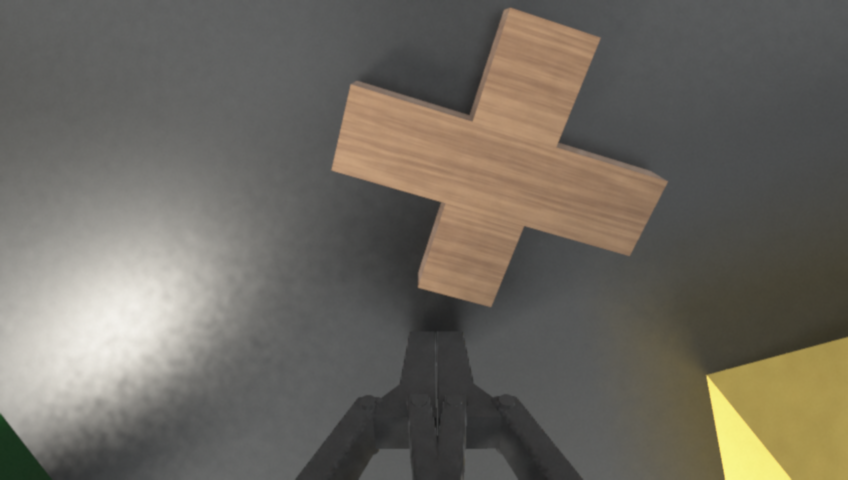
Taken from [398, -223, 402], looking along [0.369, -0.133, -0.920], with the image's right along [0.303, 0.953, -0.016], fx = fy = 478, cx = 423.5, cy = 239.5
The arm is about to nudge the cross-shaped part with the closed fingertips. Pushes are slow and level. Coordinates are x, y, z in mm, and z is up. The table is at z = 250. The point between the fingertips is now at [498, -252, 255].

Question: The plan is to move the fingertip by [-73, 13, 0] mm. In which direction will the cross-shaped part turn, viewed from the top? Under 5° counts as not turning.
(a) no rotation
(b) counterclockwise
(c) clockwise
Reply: c
